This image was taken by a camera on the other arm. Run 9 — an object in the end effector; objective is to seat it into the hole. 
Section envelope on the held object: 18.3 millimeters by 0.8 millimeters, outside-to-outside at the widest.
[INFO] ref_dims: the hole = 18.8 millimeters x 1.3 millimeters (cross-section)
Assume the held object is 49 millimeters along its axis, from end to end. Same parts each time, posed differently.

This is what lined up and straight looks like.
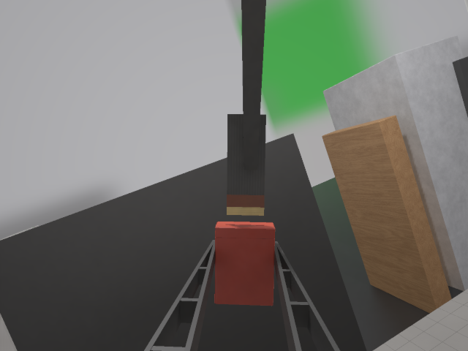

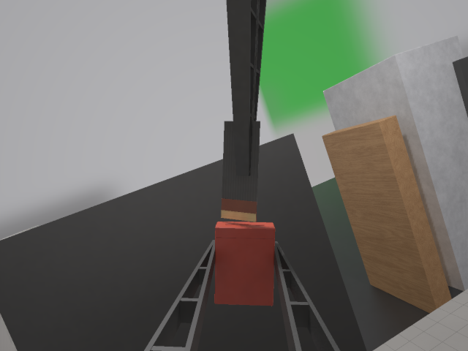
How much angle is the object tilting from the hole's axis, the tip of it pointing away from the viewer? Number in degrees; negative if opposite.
0
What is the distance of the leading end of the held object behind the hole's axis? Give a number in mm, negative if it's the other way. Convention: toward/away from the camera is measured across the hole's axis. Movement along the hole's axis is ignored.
+2.4
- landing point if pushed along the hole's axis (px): [238, 223]
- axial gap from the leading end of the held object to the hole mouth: 1.8 mm

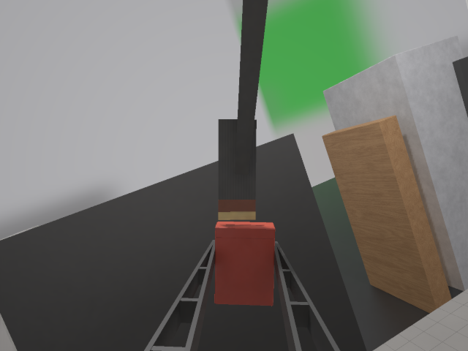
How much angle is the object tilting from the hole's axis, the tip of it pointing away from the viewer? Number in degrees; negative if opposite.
0
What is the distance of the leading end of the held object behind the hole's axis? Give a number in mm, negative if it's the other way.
+0.1
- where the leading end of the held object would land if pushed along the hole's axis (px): [236, 224]
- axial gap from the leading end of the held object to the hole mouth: 2.4 mm

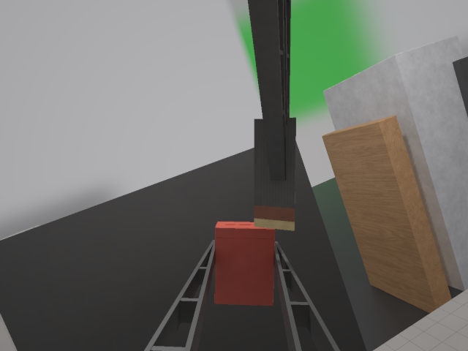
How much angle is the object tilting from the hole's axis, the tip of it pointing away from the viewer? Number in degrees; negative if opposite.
+2
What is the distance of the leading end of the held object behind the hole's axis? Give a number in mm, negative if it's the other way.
-11.1
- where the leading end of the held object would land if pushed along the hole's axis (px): [273, 232]
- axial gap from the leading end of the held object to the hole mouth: 1.7 mm

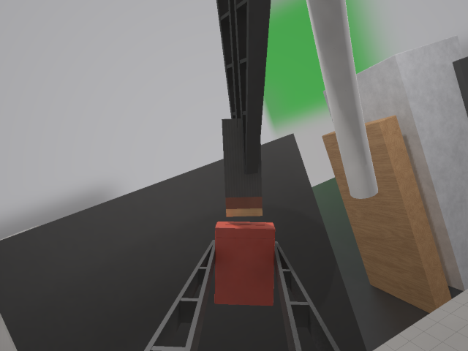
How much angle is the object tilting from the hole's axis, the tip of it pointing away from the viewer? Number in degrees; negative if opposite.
+6
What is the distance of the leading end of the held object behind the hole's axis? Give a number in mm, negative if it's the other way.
+4.8
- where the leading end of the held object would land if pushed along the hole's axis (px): [244, 222]
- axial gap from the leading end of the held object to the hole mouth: 3.2 mm

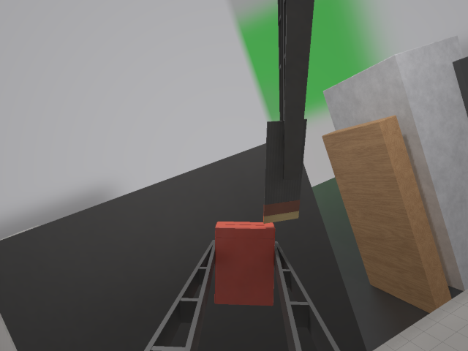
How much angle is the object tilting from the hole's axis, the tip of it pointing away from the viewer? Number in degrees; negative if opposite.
+17
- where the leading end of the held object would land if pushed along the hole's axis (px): [280, 226]
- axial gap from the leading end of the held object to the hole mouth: 2.7 mm

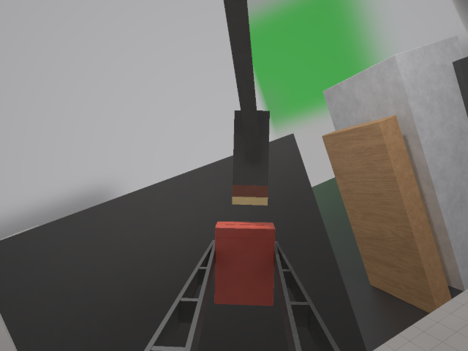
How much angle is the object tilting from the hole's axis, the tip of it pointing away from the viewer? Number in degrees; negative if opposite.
-6
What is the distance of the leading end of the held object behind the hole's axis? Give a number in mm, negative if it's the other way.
+7.8
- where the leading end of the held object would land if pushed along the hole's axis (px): [249, 220]
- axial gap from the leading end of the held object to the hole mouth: 8.4 mm
